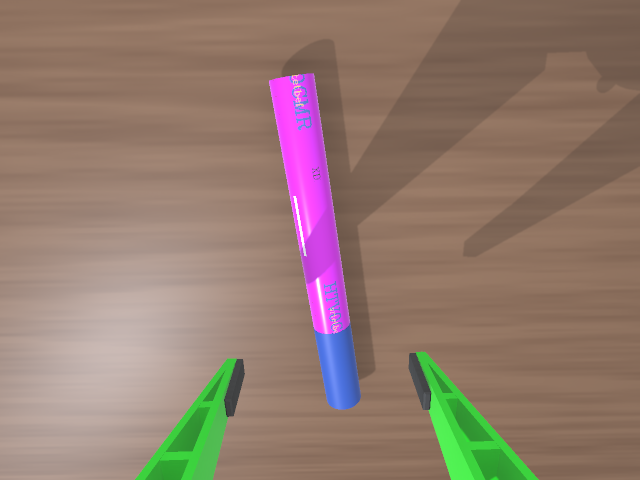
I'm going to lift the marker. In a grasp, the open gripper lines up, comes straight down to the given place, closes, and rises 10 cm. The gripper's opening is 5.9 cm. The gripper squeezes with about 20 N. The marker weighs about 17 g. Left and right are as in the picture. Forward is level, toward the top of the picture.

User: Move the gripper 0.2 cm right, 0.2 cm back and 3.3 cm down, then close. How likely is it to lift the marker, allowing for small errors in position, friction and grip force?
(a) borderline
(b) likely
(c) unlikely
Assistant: b

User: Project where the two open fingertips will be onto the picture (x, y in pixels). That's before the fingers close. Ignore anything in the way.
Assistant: (263, 321) and (396, 316)

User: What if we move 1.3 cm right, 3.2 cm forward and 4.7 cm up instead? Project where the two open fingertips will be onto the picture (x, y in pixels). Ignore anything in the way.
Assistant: (256, 380) and (529, 370)

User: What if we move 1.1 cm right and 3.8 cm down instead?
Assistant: (283, 311) and (413, 307)

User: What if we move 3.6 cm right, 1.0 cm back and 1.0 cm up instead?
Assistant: (347, 409) and (518, 403)

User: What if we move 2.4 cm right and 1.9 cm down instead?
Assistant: (312, 335) and (458, 330)

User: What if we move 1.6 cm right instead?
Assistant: (289, 365) and (453, 360)

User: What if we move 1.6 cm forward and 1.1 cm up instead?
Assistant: (236, 345) and (421, 338)

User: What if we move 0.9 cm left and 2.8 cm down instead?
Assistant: (235, 325) and (373, 320)
